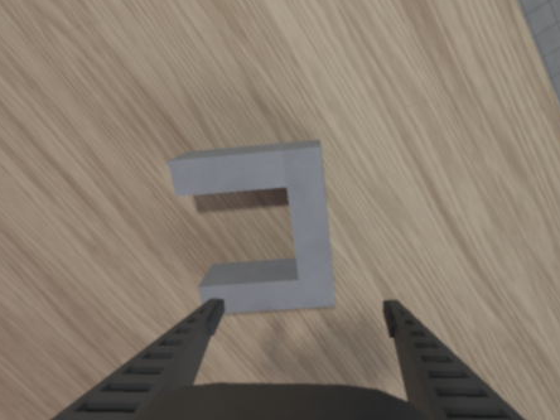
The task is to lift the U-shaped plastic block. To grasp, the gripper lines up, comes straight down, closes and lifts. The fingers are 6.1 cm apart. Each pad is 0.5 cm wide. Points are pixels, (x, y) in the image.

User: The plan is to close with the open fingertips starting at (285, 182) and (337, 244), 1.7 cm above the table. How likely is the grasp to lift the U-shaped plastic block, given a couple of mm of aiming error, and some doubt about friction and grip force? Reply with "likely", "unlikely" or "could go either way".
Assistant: unlikely
